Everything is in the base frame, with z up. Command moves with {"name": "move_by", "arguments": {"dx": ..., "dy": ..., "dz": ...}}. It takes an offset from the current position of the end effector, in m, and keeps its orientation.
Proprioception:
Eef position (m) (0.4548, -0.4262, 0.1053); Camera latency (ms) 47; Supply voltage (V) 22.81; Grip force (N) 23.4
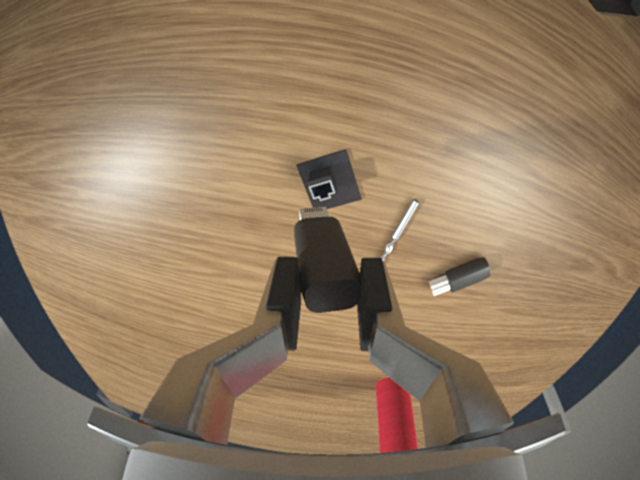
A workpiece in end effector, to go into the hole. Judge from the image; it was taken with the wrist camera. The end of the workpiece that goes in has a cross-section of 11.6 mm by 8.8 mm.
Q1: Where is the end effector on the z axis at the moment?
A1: 0.1053
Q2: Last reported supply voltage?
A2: 22.81 V
